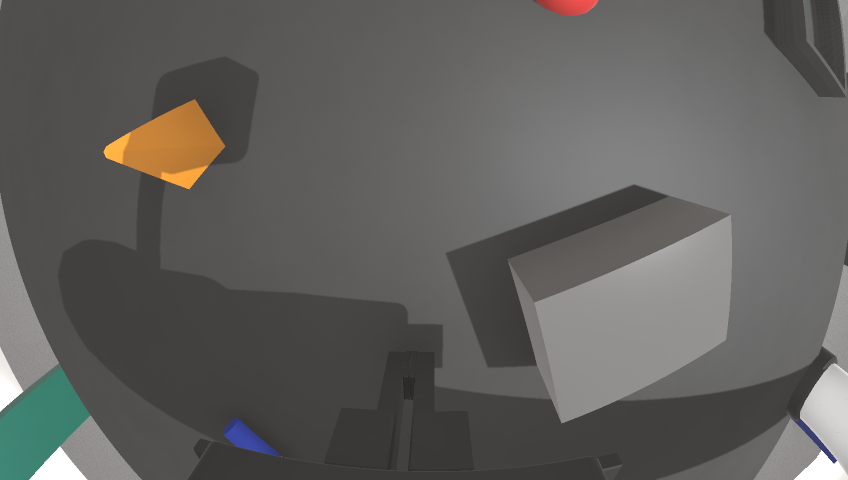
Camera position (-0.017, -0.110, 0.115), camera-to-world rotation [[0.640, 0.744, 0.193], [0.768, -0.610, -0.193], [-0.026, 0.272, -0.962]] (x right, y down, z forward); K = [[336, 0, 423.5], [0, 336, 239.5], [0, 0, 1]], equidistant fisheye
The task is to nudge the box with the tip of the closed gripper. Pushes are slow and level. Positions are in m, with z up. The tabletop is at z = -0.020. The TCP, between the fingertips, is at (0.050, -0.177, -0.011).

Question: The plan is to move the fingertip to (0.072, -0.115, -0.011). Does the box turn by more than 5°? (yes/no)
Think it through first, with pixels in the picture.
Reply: The push goes from (412, 362) to (550, 318).
In the picture, it goes mostly right.
The center of mass is at (628, 303). Projected to the push's height, it's at (616, 292).
The push's line passes through the center of mass.
Pushing right, through the center of mass, slides it with almost no turn.
Answer: no
